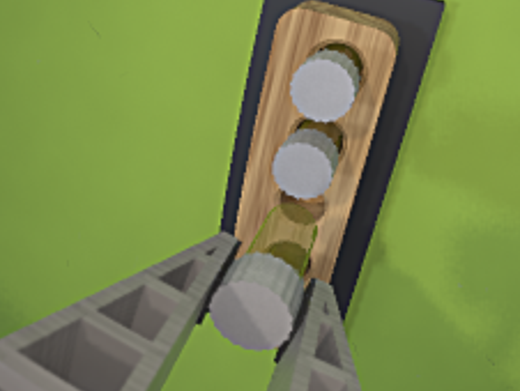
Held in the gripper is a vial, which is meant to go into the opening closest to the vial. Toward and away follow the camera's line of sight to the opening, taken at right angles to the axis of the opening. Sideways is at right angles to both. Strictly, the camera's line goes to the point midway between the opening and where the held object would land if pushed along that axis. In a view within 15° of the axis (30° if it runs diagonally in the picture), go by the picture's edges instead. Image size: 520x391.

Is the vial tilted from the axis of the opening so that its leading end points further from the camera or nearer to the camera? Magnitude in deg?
Further, 3°
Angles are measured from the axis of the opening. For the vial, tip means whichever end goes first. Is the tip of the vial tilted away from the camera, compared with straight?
Yes
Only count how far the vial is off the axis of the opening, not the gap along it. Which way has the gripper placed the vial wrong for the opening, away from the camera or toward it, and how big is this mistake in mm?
Toward the camera, 18.7 mm.
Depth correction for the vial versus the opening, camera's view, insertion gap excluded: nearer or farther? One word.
farther
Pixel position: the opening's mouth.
[301, 206]
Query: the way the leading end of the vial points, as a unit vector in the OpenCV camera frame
[0.07, -0.32, 0.94]
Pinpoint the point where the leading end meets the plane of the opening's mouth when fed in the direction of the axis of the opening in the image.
[319, 166]
